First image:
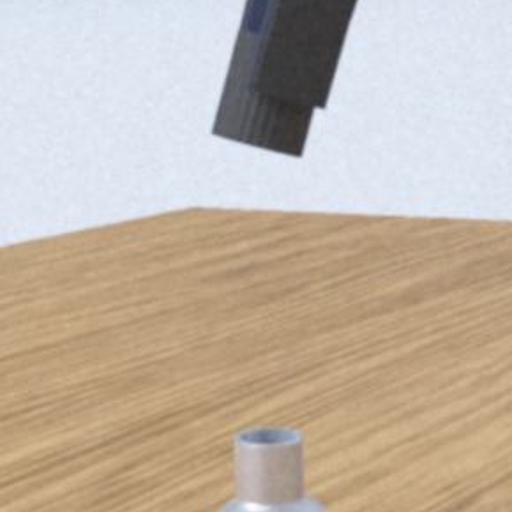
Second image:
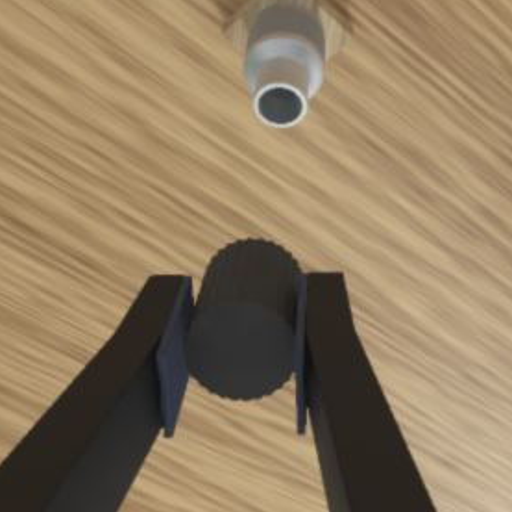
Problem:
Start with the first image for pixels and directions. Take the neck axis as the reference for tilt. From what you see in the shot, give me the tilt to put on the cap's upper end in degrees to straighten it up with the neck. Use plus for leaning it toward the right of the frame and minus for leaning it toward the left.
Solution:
-17°
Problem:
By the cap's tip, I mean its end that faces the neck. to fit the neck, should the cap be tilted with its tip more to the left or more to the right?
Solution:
right
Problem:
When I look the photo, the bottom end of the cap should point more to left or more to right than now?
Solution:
right
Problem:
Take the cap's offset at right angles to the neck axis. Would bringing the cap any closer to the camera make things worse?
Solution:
No
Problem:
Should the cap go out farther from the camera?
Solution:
No
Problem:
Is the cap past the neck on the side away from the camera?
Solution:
Yes
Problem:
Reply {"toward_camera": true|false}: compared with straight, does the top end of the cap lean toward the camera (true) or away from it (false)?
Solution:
{"toward_camera": false}
